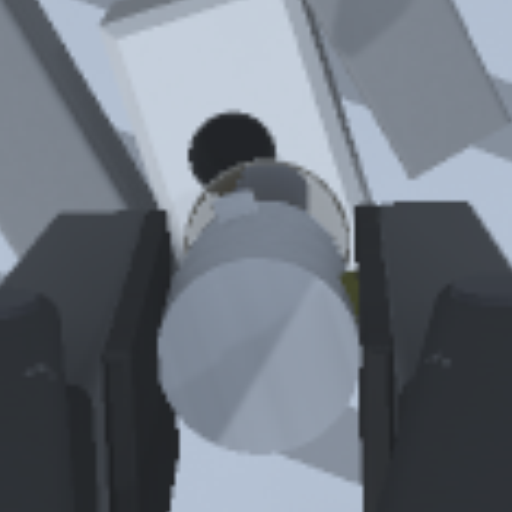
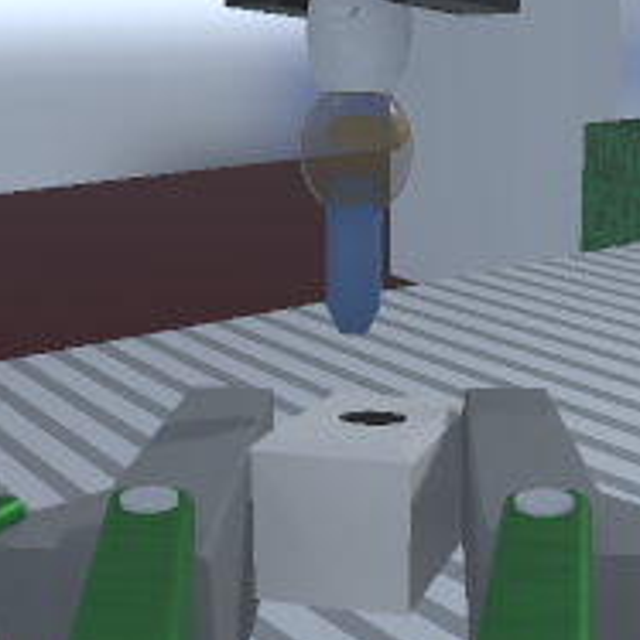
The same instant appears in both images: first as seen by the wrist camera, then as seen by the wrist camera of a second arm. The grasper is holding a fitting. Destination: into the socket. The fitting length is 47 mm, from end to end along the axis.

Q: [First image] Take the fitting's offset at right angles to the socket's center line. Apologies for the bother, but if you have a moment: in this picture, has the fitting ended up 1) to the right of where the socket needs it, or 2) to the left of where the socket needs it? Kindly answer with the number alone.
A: 1
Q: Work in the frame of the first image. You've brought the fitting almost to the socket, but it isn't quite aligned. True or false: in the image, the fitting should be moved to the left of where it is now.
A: True
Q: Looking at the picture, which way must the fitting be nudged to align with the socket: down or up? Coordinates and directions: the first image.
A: Up
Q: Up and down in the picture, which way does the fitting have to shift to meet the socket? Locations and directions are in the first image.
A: Up
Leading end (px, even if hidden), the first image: (272, 188)
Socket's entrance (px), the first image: (232, 155)
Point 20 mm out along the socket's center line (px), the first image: (223, 209)
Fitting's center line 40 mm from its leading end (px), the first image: (261, 324)
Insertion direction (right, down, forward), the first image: [0.07, -0.26, 0.96]
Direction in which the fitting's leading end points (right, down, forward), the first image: [0.07, -0.26, 0.96]
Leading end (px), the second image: (352, 333)
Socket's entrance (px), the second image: (373, 417)
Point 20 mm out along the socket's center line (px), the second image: (377, 219)
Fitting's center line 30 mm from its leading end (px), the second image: (359, 36)
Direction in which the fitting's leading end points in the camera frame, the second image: [-0.02, 1.00, 0.06]
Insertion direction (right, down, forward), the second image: [-0.02, 1.00, 0.06]
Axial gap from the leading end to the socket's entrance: 8.2 mm
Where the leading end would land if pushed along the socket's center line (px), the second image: (351, 412)
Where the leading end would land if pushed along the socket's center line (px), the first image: (273, 166)
